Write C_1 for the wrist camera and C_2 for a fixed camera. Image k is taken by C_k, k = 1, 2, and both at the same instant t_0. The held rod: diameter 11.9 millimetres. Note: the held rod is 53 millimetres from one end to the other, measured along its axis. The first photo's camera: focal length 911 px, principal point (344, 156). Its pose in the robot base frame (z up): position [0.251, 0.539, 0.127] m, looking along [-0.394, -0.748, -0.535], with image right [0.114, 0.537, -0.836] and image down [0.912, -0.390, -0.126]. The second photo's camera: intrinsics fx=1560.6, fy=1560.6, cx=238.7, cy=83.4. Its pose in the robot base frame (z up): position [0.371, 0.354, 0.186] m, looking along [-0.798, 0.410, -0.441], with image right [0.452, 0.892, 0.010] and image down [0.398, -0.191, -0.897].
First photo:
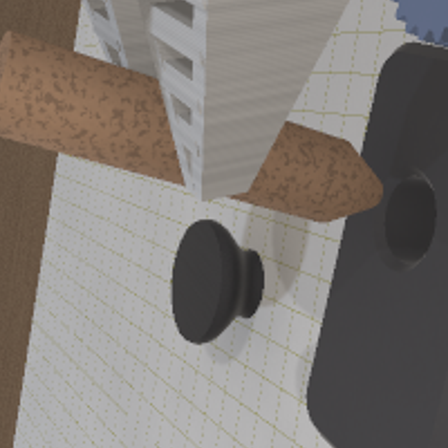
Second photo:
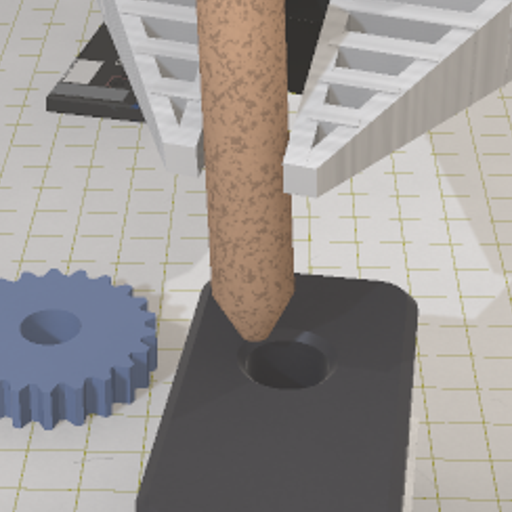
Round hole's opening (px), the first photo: (402, 218)
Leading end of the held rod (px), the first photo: (375, 193)
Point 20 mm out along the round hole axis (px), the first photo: (276, 204)
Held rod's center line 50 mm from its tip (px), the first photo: (18, 87)
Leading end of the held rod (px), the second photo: (255, 335)
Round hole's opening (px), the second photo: (287, 358)
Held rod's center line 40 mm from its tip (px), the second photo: (243, 73)
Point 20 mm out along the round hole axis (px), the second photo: (291, 239)
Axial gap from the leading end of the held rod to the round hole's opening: 2 mm
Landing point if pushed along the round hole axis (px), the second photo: (255, 346)
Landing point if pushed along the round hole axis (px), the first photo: (386, 195)
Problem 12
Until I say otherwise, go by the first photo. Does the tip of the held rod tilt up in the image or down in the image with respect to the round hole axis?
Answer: Down
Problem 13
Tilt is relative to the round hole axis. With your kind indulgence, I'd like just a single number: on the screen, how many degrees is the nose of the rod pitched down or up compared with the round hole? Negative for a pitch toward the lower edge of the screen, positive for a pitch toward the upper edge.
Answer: -8.0°
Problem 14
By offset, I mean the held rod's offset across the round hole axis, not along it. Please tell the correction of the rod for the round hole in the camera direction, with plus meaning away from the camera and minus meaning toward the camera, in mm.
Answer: -5 mm
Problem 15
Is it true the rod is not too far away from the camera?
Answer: No
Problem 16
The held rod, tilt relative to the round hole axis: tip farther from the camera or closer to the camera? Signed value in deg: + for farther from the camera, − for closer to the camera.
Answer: -2.8
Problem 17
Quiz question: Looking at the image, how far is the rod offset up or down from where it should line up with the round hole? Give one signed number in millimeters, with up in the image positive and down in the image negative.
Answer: +3 mm
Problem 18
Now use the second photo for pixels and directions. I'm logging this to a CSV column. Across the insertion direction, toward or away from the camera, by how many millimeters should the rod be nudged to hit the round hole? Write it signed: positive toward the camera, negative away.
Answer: 3
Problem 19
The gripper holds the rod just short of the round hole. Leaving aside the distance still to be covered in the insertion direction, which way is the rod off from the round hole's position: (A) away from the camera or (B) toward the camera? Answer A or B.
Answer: A
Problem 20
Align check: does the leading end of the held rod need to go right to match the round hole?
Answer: Yes
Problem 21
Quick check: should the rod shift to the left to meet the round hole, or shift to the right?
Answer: It should shift to the right.
